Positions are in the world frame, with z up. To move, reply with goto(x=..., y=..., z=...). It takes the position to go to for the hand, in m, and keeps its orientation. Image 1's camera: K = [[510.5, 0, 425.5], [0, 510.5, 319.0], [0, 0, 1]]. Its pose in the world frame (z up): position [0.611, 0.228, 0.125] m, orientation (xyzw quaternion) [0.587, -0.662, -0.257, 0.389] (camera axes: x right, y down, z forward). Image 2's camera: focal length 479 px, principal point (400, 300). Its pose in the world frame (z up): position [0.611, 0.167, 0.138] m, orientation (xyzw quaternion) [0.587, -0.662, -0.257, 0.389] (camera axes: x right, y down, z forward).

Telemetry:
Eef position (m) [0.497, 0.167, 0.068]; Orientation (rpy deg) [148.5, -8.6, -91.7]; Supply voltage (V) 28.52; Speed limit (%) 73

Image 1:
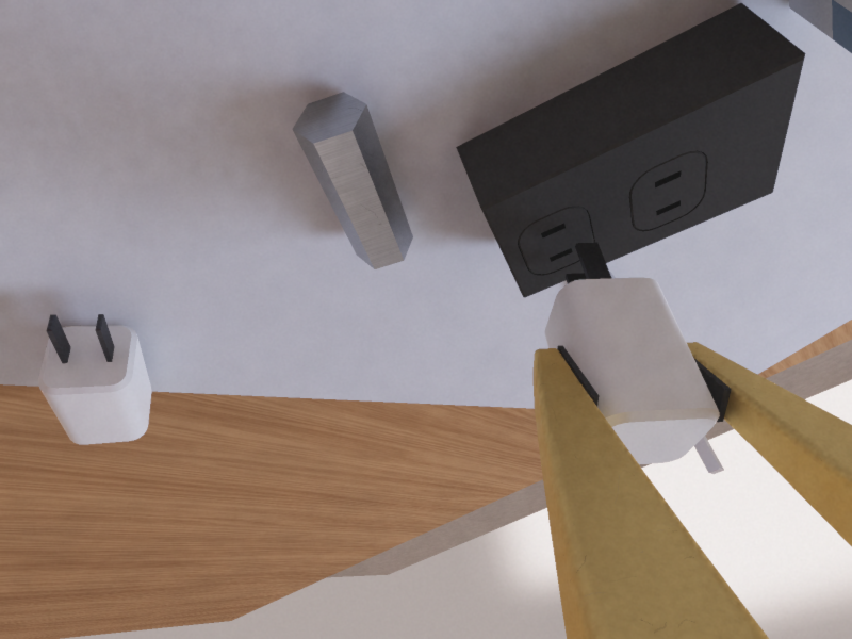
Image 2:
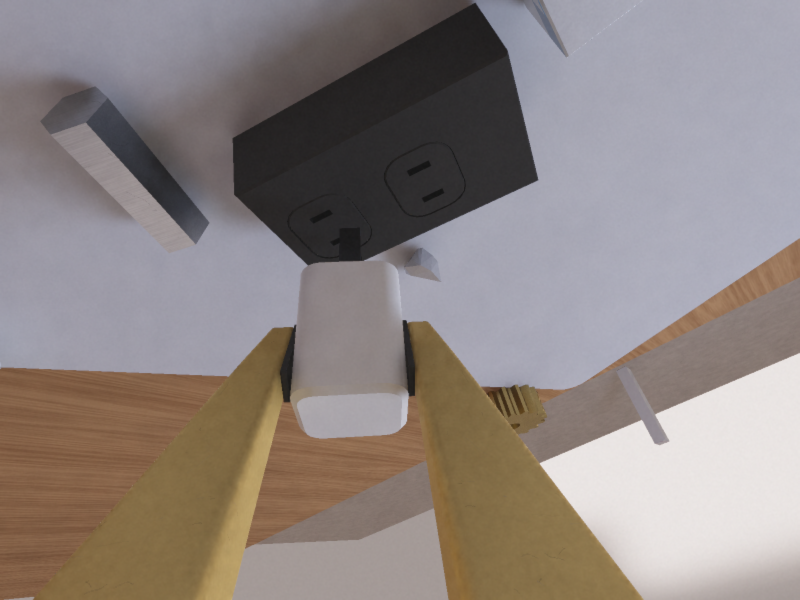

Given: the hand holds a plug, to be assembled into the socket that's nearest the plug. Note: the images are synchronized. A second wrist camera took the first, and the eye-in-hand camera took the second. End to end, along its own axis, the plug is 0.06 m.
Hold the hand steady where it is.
goto(x=0.497, y=0.167, z=0.068)
